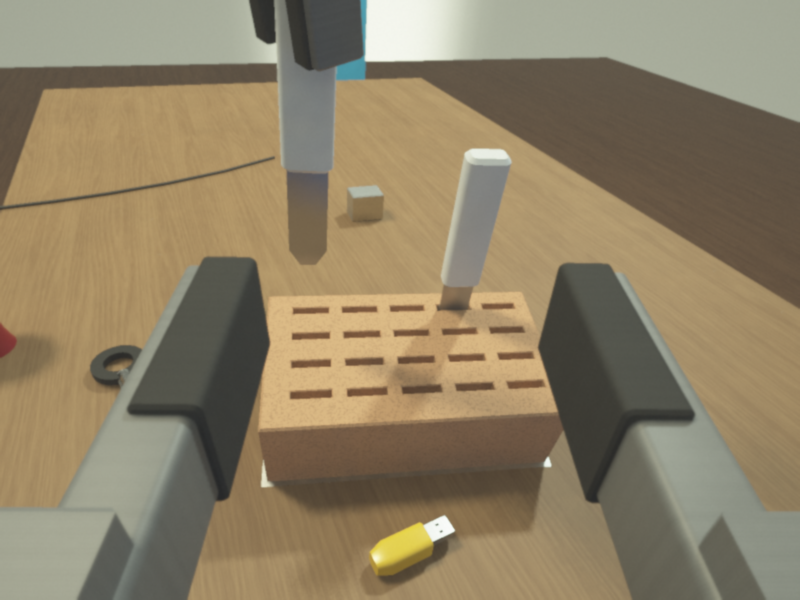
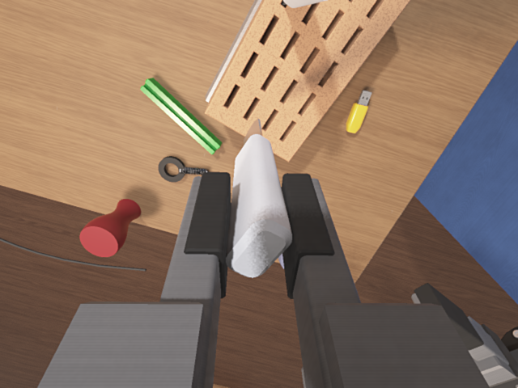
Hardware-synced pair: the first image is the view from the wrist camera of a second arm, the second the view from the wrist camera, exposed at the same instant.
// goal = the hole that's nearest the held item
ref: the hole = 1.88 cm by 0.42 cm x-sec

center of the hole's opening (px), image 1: [311, 335]
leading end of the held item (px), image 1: [308, 264]
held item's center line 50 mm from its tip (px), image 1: [307, 160]
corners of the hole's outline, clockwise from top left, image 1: [292, 333], [329, 331], [330, 338], [291, 339]
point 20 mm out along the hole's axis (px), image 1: [309, 307]
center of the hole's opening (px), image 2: [251, 109]
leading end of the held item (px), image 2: [251, 126]
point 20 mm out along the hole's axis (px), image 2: [252, 116]
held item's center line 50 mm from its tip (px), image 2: [253, 154]
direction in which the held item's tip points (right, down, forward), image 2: [-0.02, -0.49, 0.87]
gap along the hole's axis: 44.8 mm
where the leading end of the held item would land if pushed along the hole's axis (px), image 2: [248, 107]
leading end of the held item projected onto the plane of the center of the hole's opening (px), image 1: [310, 332]
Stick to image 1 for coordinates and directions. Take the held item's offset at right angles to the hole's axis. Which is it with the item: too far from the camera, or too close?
Too far from the camera, 2.3 mm.
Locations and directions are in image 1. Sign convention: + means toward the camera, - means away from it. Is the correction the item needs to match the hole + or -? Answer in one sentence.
The correction is +.
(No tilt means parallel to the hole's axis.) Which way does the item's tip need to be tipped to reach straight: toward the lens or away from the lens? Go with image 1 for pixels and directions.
Away from the lens, by 3°.
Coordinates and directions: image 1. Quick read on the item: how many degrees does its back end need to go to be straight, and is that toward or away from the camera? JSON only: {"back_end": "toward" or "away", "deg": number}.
{"back_end": "toward", "deg": 3}
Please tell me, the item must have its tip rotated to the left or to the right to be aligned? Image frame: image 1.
To the right.
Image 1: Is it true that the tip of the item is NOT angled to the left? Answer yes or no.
no
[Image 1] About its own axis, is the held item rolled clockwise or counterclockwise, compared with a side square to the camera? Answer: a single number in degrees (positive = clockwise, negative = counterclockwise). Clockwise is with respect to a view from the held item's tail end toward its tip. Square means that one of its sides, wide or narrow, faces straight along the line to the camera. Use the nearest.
2
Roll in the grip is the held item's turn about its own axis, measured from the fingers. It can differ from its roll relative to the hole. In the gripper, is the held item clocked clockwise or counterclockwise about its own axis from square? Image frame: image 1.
clockwise
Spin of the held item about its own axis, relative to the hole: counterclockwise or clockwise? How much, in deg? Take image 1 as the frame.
clockwise, 1 degree
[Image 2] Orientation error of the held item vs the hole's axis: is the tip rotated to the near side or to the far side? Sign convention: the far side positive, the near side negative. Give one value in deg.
3
